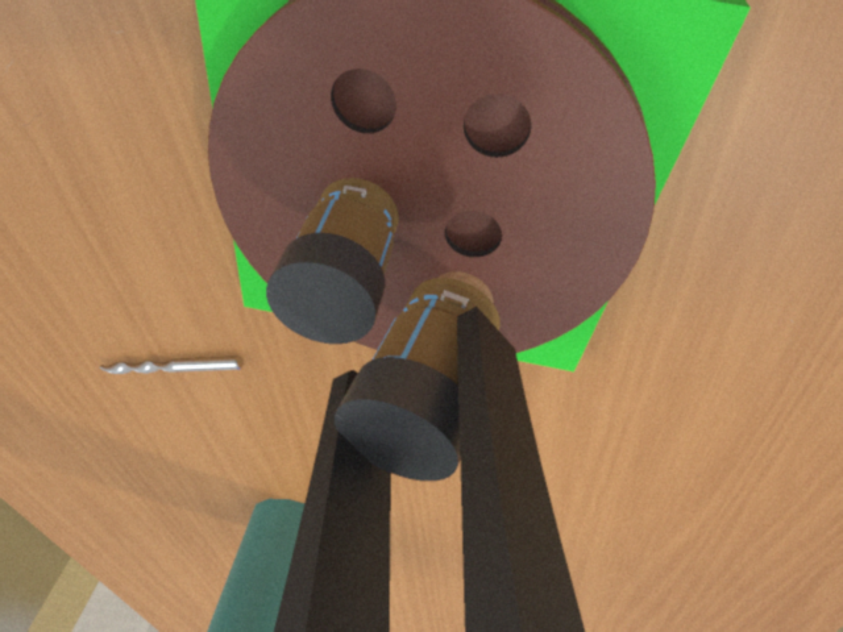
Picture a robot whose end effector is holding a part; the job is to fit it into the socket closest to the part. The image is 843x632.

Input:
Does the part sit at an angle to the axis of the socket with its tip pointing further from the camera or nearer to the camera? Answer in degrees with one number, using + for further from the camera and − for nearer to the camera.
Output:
-2

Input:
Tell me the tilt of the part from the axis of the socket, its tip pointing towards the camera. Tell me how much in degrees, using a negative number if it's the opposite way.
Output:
2

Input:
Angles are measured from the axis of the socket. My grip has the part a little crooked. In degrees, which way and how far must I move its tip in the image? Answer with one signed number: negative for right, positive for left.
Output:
11°

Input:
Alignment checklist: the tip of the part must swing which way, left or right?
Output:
left
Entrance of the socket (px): (473, 234)
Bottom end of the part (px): (463, 295)
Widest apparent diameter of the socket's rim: 58 px
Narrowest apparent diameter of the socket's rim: 46 px
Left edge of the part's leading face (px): (434, 286)
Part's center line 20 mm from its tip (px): (438, 348)
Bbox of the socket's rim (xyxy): [444, 210, 502, 257]
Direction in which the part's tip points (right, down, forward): [0.35, -0.68, 0.65]
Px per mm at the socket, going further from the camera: 2.7
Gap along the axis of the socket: 26.9 mm
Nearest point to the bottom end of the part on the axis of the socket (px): (463, 295)
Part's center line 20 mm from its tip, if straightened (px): (454, 350)
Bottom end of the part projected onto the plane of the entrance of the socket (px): (473, 234)
